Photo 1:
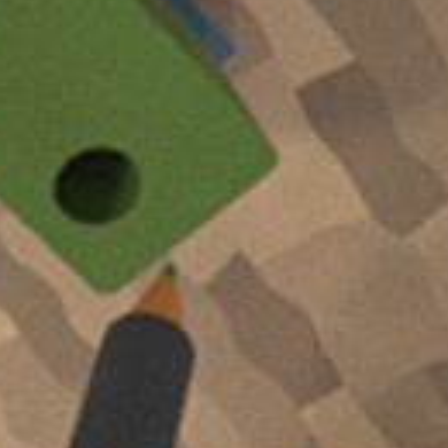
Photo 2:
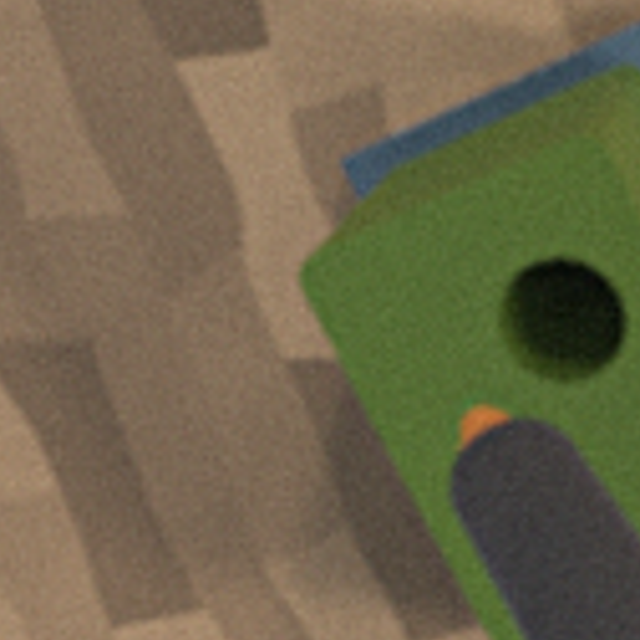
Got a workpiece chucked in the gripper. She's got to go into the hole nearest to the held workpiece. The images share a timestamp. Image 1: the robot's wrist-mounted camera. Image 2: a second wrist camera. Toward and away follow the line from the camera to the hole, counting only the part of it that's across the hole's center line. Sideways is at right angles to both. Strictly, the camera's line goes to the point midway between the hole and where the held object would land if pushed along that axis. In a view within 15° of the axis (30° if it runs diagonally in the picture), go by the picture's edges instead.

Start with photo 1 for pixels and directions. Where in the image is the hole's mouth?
(97, 186)
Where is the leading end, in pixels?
(170, 267)
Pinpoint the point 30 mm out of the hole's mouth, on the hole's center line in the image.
(140, 291)
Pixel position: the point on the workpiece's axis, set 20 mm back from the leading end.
(146, 357)
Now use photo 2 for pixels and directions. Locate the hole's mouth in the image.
(562, 320)
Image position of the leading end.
(470, 407)
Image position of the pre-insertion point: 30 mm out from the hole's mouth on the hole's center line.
(519, 412)
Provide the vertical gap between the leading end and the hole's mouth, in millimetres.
27.4
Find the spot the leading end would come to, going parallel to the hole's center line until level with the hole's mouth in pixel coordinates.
(515, 325)
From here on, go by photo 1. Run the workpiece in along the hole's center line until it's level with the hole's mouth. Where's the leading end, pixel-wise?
(128, 173)
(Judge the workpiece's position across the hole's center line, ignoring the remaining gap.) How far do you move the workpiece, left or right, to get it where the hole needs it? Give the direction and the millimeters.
4.8 mm left
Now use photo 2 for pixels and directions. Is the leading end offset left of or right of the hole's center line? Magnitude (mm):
4.0 mm left
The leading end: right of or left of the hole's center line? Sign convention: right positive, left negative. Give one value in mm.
-4.0
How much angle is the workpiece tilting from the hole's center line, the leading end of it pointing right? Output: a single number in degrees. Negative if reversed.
-20
